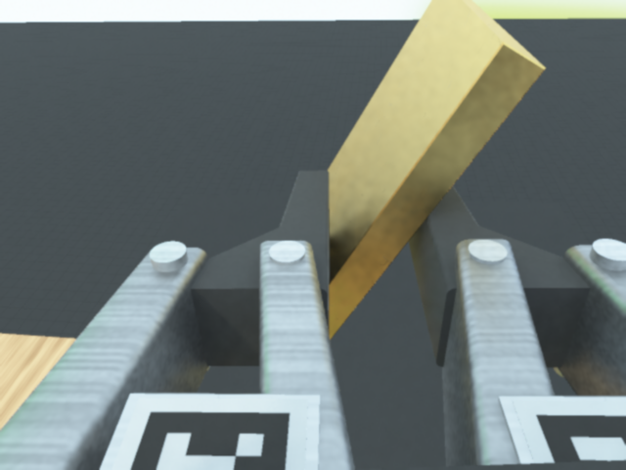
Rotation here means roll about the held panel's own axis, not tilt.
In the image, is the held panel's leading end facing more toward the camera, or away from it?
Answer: away
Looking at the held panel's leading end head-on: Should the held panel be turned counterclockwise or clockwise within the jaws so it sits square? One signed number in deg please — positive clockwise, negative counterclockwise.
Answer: +29.3
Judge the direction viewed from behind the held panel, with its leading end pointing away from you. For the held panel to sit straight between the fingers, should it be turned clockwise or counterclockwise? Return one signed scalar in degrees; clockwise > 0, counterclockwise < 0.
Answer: -29.3
